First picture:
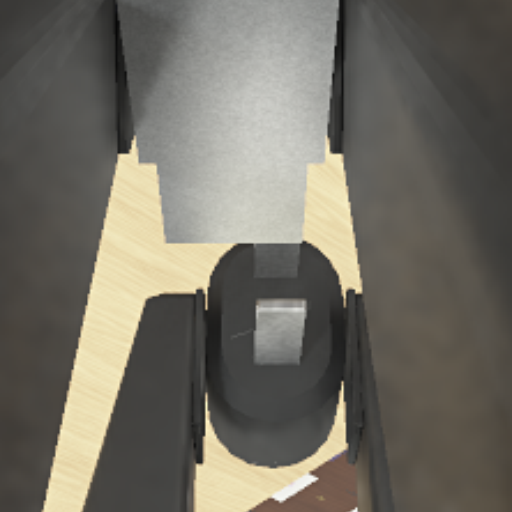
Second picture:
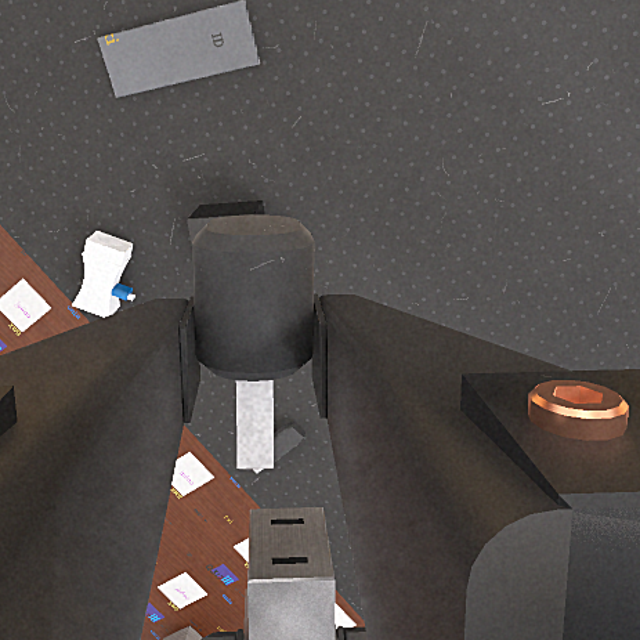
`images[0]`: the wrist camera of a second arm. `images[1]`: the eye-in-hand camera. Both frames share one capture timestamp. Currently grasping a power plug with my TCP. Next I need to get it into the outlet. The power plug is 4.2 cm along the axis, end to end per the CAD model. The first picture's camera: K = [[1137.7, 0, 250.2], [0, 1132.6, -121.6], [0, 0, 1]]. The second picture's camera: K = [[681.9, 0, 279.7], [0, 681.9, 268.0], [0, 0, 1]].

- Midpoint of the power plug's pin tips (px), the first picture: [280, 257]
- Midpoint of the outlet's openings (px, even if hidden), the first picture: [234, 154]
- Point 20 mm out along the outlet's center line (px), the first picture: [236, 231]
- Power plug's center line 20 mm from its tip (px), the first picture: [275, 321]
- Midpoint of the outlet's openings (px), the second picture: [288, 540]
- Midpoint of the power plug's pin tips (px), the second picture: [255, 450]
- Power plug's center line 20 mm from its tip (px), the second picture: [254, 347]
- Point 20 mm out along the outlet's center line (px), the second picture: [287, 445]
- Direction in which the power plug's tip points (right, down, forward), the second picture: [0.00, 0.98, 0.21]
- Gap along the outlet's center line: 21 mm
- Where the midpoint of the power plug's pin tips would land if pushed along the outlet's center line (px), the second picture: [258, 551]
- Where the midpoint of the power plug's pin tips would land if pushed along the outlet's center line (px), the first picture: [283, 178]
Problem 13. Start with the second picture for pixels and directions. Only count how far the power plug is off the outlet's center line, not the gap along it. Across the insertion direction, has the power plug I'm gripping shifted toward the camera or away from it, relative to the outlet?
It has shifted toward the camera.
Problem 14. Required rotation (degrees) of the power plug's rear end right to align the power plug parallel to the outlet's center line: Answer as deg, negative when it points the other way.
-1
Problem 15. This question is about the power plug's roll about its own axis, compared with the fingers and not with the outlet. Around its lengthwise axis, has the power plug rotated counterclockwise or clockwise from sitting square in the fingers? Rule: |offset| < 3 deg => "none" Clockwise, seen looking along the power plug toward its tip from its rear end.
none
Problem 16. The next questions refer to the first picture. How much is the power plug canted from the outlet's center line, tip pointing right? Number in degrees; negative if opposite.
+1
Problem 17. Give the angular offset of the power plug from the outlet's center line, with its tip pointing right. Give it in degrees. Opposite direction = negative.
+1
